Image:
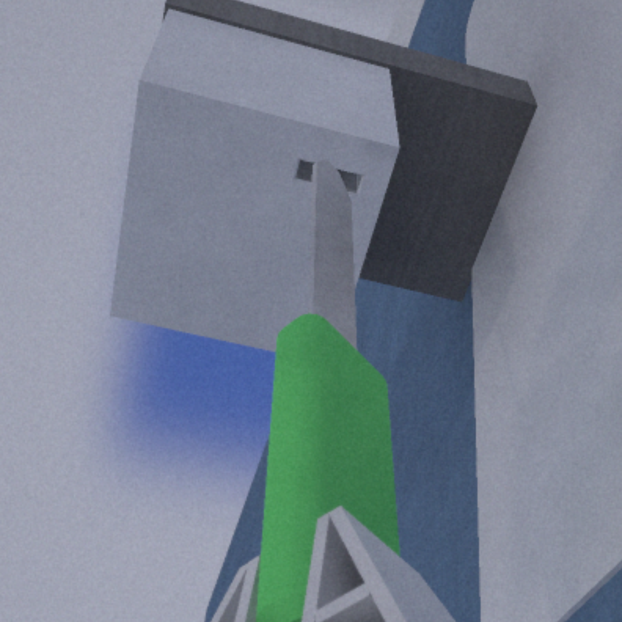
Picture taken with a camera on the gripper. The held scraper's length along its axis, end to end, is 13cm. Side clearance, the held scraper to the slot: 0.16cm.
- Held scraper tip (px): [332, 166]
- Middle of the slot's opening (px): [328, 177]
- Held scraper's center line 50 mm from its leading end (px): [332, 288]
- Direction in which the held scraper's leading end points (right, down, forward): [0.00, -0.67, 0.74]
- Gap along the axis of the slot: 0.6 cm
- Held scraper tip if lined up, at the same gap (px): [328, 190]
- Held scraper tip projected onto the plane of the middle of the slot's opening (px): [332, 154]

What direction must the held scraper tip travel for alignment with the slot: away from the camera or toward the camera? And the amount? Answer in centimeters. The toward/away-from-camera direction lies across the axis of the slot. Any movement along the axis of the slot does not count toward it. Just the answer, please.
Away, 0.5 cm

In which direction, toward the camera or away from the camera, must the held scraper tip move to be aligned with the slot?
Away

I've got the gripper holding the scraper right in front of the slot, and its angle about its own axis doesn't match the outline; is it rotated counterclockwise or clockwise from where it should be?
It's rotated 35° clockwise from where it should be.

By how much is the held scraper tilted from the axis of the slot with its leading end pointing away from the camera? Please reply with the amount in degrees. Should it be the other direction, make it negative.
0
